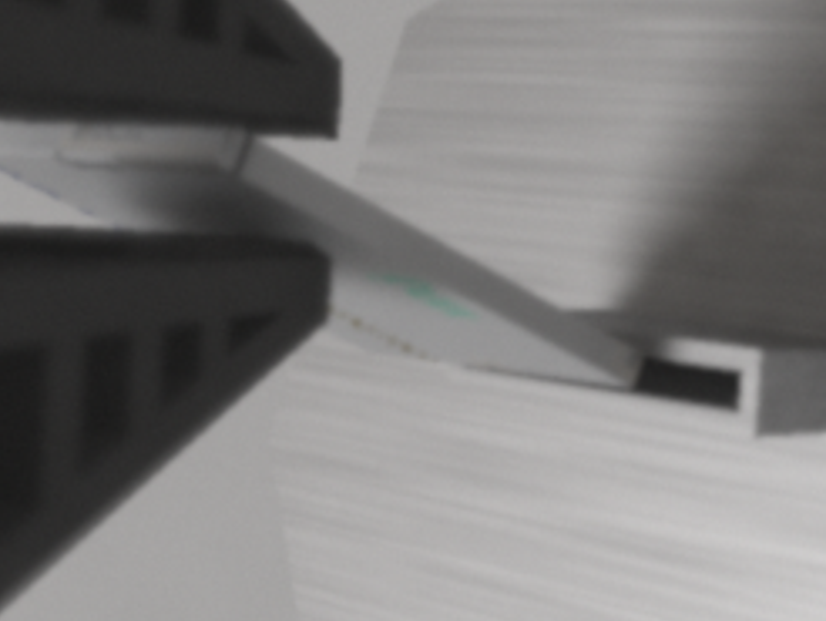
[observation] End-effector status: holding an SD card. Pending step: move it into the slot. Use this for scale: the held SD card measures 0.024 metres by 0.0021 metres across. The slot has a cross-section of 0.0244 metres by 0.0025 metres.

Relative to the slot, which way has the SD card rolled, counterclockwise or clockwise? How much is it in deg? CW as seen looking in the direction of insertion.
counterclockwise, 1°

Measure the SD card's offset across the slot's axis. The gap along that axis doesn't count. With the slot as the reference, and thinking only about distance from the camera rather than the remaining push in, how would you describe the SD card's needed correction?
Closer to the camera

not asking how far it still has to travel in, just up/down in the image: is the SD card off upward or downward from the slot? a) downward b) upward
b

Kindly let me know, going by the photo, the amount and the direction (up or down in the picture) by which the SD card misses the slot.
Up, 0.9 mm

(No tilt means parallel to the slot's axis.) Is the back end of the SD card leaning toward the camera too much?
Yes

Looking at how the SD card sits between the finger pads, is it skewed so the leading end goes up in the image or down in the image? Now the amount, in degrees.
down, 21°
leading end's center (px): [501, 354]
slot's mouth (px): [594, 368]
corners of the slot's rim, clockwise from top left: [464, 328], [743, 369], [740, 413], [461, 367]
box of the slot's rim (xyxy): [461, 328, 743, 413]
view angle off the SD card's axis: 49°
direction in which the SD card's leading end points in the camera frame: [0.57, 0.39, 0.72]
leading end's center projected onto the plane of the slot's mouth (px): [510, 354]
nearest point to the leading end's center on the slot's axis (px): [584, 368]
